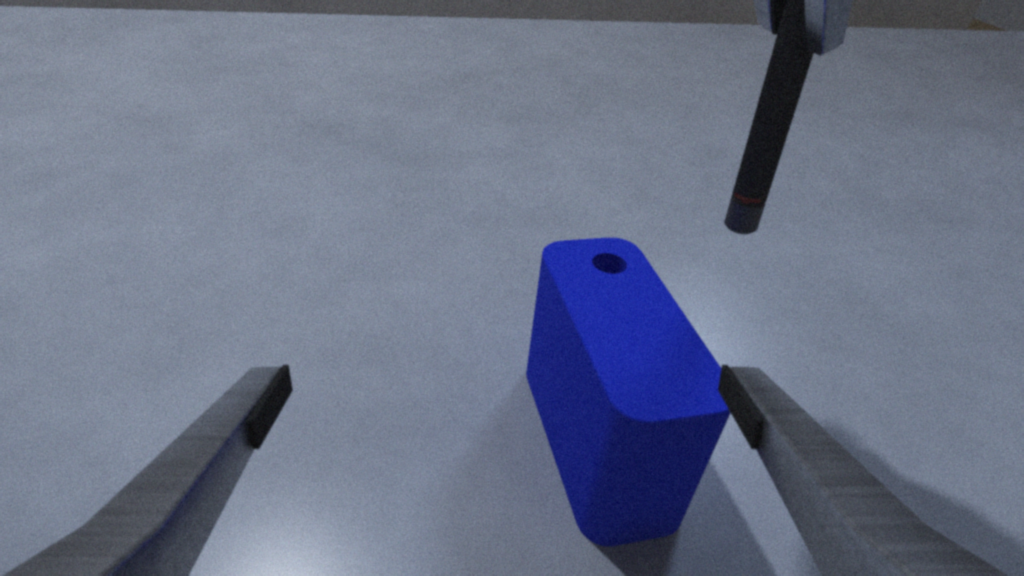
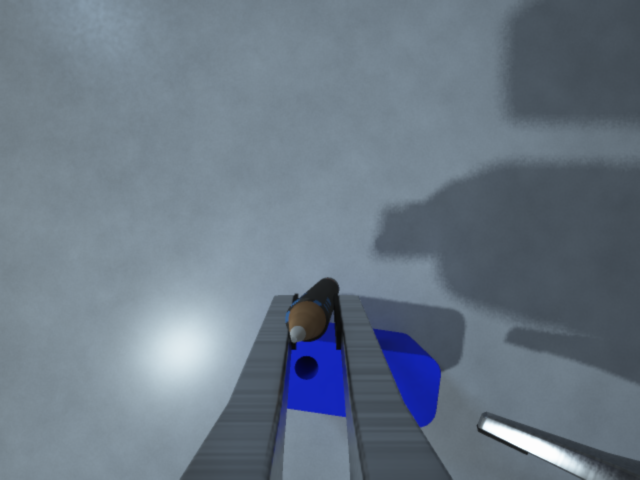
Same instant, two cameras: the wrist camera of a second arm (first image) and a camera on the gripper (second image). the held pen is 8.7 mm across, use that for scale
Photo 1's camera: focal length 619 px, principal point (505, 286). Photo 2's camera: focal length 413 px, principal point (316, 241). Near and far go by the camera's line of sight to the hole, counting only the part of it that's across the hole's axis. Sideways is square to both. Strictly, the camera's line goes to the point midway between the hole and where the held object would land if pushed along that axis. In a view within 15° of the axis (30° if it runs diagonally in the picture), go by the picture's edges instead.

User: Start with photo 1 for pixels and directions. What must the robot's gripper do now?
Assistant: Swing the held pen's back end 2° to the right and 3° nearer to the camera, pivoting on its leading end. Move the held pen 30 mm to the left and 15 mm nearer to the camera. Then push it straight in.

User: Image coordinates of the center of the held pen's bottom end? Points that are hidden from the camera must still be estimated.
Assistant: (739, 228)

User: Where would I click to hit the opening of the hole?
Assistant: (609, 263)

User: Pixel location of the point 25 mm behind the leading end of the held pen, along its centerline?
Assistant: (766, 139)

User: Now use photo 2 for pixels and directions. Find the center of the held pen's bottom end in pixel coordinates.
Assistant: (327, 288)

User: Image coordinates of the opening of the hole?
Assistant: (306, 367)

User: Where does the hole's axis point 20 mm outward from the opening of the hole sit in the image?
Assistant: (304, 383)

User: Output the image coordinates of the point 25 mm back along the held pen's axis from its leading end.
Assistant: (323, 295)

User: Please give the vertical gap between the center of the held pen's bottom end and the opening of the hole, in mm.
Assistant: 11

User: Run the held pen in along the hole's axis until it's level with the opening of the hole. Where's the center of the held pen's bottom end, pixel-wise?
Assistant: (327, 286)

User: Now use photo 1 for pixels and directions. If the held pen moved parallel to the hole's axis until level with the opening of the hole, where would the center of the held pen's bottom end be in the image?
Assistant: (727, 262)

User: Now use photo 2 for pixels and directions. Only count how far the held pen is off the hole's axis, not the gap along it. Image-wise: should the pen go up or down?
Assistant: Down

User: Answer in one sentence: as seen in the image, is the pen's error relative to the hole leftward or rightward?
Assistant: Its error is rightward.

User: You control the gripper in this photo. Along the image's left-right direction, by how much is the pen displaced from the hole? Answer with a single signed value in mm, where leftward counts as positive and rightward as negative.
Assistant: -9 mm
